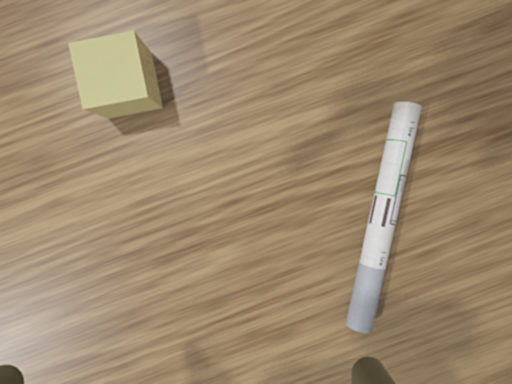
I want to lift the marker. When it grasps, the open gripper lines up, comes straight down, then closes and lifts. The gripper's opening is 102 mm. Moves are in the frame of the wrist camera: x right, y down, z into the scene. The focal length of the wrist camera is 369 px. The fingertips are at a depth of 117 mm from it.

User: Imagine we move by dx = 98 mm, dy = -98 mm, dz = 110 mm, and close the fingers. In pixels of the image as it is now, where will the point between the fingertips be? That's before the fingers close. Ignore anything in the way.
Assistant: [381, 129]

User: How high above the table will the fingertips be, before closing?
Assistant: 5 mm

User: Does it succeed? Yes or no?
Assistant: Yes
